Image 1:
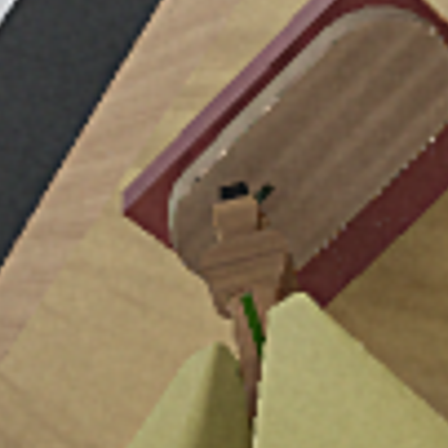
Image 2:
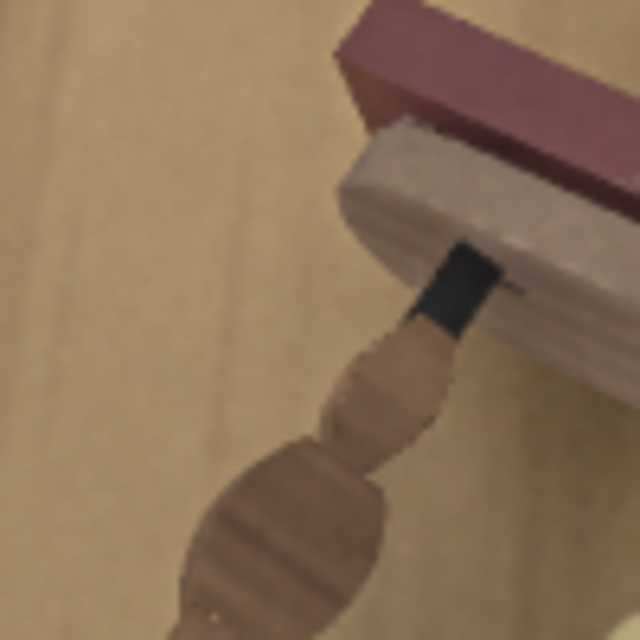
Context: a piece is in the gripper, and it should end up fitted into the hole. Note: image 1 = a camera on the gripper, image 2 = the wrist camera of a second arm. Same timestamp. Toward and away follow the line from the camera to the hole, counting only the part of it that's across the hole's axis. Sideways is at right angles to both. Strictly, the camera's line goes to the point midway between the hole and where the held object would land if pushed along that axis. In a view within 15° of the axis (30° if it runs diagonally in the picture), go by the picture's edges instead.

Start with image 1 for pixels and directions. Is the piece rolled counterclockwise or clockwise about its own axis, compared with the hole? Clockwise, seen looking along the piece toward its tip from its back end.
clockwise

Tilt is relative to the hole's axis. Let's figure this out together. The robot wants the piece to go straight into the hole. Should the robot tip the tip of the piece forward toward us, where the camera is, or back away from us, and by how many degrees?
Forward toward us, 3 degrees.

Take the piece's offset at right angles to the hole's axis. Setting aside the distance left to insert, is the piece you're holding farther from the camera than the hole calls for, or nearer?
Nearer

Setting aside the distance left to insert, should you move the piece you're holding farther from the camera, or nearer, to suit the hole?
Farther

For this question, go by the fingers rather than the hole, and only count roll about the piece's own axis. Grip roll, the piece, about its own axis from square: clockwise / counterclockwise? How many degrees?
Hard to tell from this view: probably between 41° clockwise and 2° counterclockwise. A closer look or another angle would help.

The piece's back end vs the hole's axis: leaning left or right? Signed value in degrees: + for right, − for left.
-1

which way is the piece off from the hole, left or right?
left

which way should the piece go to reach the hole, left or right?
right
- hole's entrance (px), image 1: (259,196)
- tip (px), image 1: (232,188)
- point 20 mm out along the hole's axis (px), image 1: (281,272)
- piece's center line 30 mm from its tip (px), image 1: (254,298)
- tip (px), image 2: (480,255)
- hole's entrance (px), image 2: (508,285)
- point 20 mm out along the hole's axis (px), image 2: (350,528)
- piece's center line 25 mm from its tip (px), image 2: (276,560)
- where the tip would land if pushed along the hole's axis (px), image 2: (482,253)
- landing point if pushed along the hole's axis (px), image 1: (232,187)
